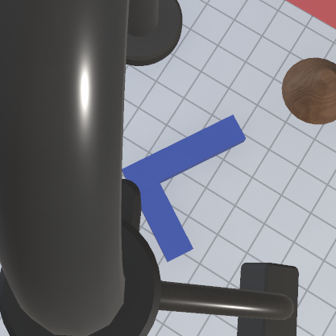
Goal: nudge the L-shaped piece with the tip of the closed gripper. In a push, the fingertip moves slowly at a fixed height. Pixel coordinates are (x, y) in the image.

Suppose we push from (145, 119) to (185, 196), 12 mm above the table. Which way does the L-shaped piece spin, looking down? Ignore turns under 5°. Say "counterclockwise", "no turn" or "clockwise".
no turn
